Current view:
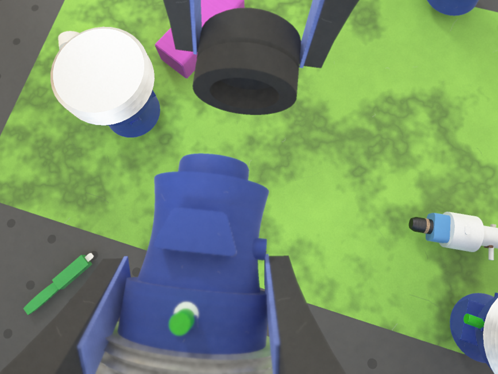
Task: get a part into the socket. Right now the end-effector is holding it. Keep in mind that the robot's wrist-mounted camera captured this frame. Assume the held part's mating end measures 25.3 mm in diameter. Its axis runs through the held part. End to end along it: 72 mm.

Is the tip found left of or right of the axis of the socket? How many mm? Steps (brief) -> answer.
Tip at [214, 163], socket at [244, 94]
Gap along the axis ≈ 26.9 mm
Pushed straight in, it lands at [223, 95]
Its miss has a component of 20.4 px left
Scale that way ≈ 2.65 px/mm
Offset = 20.4 / 2.65 = 7.7 mm
So: left, 7.7 mm
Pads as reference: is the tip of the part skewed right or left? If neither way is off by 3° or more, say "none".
right
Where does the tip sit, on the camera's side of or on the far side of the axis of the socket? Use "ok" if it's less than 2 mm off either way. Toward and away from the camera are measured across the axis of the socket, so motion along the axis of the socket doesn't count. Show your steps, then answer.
Tip at [214, 163], socket at [244, 94]
Gap along the axis ≈ 26.9 mm
Pushed straight in, it lands at [223, 95]
Its miss has a component of 3.7 px away from the camera
Scale that way ≈ 1.13 px/mm
Offset = 3.7 / 1.13 = 3.3 mm
So: far side
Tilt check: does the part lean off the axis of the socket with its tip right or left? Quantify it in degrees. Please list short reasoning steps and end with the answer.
Tip at [214, 163]
50 mm back along its center line: [196, 309]
If it were straight, that would be at [195, 308]
The difference has a component of 0.5 px right
At about 3.03 px/mm, that's 0.5 / 3.03 = 0.2 mm
Its back end leans asin(0.2 / 50) = 0° that way
So: 0°
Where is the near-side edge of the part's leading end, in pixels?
[215, 154]
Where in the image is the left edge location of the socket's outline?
[209, 90]
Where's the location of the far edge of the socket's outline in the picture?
[241, 108]
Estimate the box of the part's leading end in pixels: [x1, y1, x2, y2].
[181, 153, 247, 172]
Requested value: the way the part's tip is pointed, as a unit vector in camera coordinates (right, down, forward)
[0.11, -0.96, 0.25]
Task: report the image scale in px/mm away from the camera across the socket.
1.2
